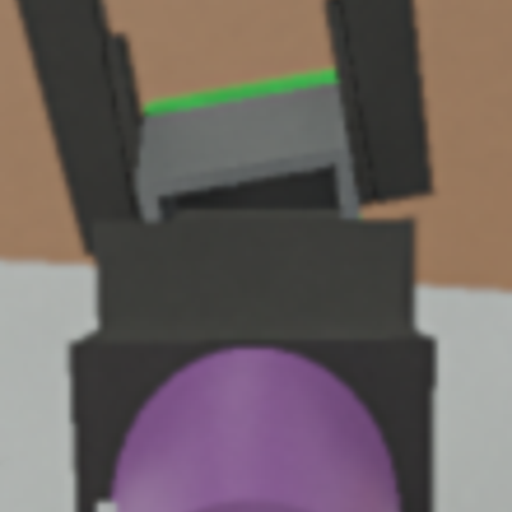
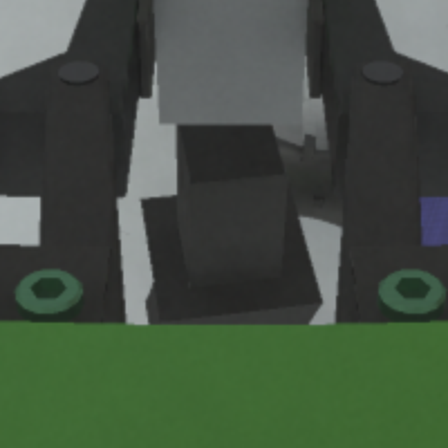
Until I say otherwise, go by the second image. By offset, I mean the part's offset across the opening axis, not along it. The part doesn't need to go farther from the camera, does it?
Yes, it does.
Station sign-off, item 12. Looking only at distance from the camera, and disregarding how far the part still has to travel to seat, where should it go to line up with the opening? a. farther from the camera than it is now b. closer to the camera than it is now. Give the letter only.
a
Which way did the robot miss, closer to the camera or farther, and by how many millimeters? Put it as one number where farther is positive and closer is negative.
-2.2 mm
